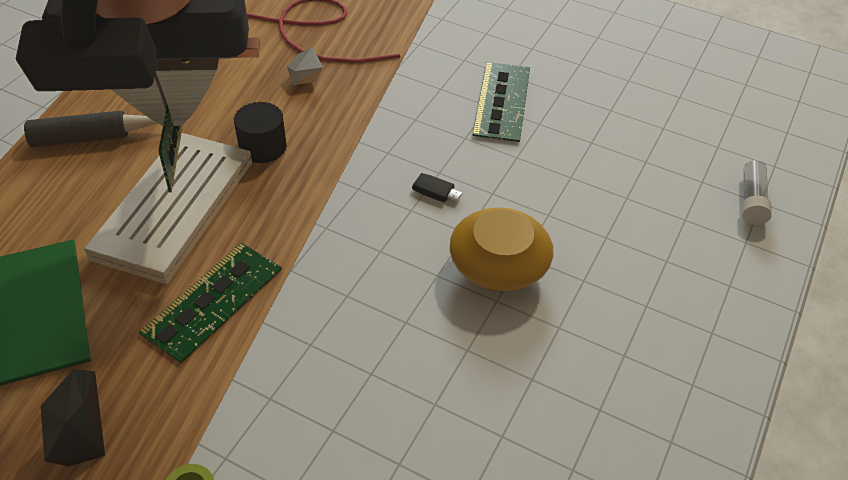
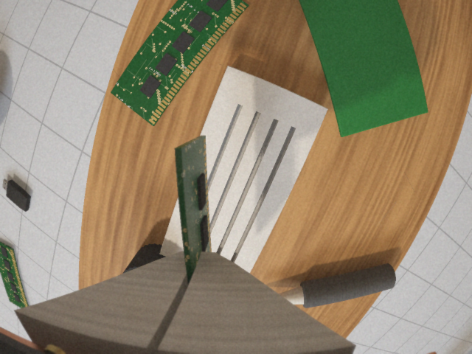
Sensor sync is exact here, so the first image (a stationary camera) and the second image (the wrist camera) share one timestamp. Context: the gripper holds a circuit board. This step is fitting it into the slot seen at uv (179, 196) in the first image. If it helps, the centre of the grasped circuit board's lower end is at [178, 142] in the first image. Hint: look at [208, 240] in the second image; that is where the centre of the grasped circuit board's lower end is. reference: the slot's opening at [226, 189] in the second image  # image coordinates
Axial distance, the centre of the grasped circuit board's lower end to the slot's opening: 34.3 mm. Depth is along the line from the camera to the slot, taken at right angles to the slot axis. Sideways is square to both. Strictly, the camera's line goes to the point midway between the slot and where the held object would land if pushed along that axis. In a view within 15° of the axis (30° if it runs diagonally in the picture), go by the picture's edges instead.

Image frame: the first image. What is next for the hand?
Roll the circuit board 23° clockwise, as seen from its rear end. Shift the circuit board 0.007 m to the left and 0.008 m toward the viewer. Then guide it straight in.
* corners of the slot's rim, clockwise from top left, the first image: [209, 153], [212, 154], [147, 242], [143, 241]
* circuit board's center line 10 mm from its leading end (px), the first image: [175, 130]
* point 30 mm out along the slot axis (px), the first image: [169, 160]
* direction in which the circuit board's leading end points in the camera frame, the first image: [-0.05, 0.65, 0.76]
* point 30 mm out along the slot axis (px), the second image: [221, 213]
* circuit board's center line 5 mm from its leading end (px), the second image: [206, 247]
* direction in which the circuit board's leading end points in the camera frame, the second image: [0.05, -0.23, 0.97]
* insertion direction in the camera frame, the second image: [0.03, -0.25, 0.97]
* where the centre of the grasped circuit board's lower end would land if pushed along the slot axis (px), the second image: [217, 207]
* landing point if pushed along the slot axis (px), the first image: [189, 184]
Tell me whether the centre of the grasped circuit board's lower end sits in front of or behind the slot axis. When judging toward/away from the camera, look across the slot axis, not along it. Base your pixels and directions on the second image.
behind
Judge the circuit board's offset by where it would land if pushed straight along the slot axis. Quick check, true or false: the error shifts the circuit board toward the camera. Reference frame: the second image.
False
